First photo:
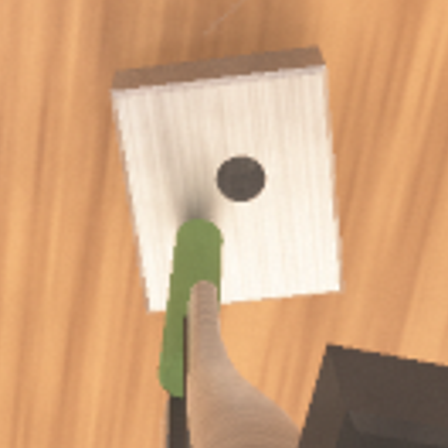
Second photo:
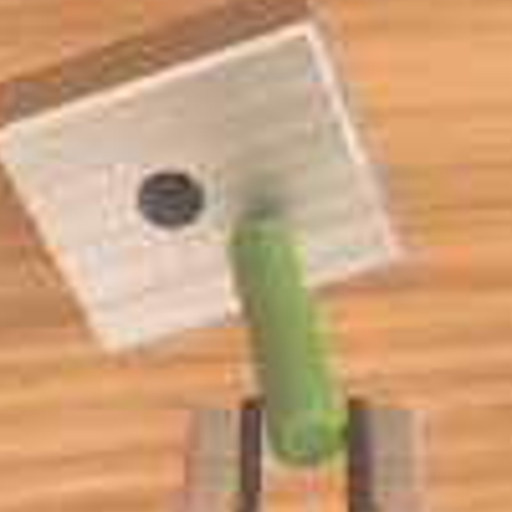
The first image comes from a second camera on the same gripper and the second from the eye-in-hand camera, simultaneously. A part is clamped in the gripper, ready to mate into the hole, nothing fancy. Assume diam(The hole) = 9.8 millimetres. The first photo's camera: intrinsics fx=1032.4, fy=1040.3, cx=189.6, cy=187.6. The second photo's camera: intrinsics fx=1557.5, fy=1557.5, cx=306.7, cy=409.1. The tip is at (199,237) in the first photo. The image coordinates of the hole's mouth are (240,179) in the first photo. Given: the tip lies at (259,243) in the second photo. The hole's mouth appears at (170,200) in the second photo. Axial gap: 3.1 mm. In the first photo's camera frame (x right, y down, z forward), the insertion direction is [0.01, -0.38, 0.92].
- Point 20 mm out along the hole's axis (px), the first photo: (245,221)
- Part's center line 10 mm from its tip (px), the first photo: (196,264)
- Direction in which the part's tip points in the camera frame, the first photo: [0.05, -0.48, 0.88]
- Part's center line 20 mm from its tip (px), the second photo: (280,327)
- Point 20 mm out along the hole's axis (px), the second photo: (168,280)
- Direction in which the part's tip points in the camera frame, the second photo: [-0.16, -0.65, 0.75]
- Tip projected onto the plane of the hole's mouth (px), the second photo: (259,231)
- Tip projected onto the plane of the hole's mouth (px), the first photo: (199,230)

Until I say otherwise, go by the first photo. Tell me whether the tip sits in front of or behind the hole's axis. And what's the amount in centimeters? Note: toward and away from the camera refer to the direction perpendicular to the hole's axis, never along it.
1.06 cm behind

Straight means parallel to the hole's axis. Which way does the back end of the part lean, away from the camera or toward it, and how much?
Away from the camera, 6 degrees.

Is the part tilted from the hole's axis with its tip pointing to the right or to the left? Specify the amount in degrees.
3 degrees right

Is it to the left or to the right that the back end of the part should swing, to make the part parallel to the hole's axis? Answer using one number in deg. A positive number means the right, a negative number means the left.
+3

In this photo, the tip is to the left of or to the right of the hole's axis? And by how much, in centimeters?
0.87 cm left

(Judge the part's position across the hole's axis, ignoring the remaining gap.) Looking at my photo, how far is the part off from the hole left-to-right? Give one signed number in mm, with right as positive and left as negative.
-8.7 mm

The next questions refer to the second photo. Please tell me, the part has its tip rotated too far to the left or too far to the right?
Too far to the left.

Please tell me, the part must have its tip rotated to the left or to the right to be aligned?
To the right.

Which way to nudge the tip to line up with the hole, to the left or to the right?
Left

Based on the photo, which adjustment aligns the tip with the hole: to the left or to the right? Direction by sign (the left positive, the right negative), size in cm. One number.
+1.27
